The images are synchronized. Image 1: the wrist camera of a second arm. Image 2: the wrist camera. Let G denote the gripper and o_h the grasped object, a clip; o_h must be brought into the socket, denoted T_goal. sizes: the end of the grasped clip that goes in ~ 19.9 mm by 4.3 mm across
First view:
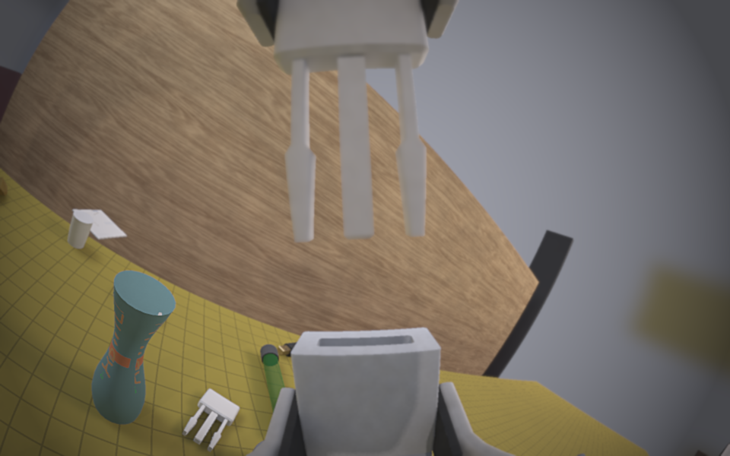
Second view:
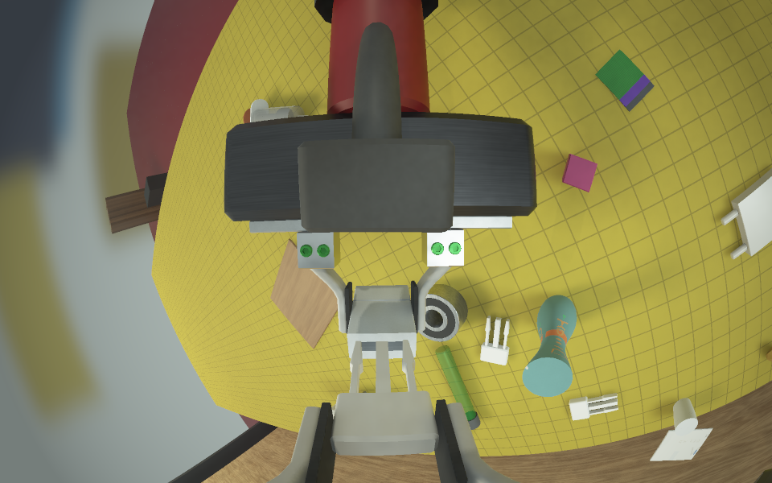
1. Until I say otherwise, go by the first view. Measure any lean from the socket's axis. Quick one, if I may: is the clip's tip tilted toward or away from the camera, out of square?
Away
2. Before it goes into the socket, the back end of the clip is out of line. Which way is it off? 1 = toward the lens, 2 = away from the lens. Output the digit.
1
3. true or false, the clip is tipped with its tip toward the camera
false
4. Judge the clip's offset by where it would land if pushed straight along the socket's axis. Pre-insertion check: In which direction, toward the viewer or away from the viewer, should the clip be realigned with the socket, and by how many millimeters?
Away from the viewer, 18.1 mm
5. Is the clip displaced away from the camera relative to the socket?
No
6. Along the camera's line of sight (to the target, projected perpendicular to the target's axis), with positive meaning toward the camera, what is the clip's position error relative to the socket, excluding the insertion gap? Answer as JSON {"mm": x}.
{"mm": 18.1}
